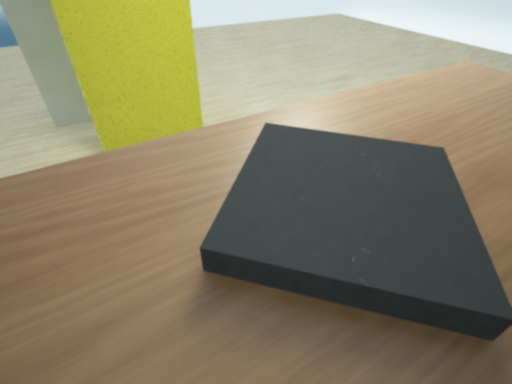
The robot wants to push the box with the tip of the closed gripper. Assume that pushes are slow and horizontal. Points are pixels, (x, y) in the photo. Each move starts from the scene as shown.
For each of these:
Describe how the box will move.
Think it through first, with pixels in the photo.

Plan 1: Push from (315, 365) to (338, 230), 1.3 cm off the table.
Center of mass: (344, 198)
The line of the push goes through the center of mass.
That leaves almost no lever to turn it.
Answer: It slides along with almost no turn.

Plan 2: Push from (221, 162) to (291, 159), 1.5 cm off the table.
Center of mass: (344, 198)
Looking along the push, its line passes 6.3 cm left of the center of mass.
Pushing on the left turns it clockwise.
Answer: It slides, and turns clockwise by about 15° (seen from above).

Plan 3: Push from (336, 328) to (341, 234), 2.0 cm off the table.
Center of mass: (344, 198)
Looking along the push, its line passes 0.1 cm left of the center of mass.
That leaves almost no lever to turn it.
Answer: It slides along with almost no turn.

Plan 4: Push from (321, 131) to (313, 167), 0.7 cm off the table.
Center of mass: (344, 198)
Looking along the push, its line passes 3.2 cm right of the center of mass.
Pushing on the right turns it counterclockwise.
Answer: It slides, and turns counterclockwise by about 10° (seen from above).

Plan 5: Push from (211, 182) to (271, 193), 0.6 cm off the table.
Center of mass: (344, 198)
Looking along the push, its line passes 0.3 cm right of the center of mass.
That leaves almost no lever to turn it.
Answer: It slides along with almost no turn.

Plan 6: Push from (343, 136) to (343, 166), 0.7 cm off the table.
Center of mass: (344, 198)
The line of the push goes through the center of mass.
That leaves almost no lever to turn it.
Answer: It slides along with almost no turn.
